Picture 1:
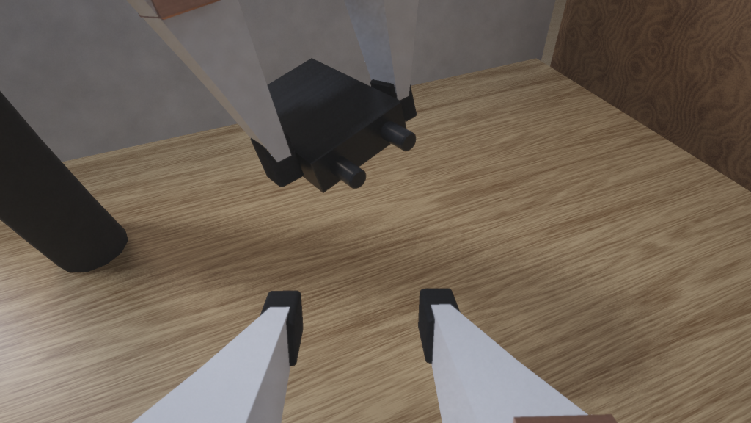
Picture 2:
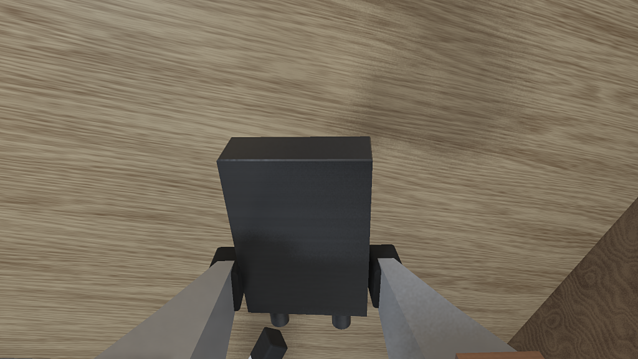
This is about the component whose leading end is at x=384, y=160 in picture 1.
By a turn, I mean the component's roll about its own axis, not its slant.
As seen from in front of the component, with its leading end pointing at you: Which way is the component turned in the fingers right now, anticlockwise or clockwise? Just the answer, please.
anticlockwise

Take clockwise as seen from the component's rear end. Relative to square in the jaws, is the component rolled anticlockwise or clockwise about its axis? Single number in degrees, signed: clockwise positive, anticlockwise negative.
6.2

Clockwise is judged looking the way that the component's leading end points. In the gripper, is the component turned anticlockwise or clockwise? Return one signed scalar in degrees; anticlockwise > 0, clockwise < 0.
-6.2

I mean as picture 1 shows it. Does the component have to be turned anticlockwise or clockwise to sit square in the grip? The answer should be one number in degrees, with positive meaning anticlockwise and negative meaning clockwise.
-6.2
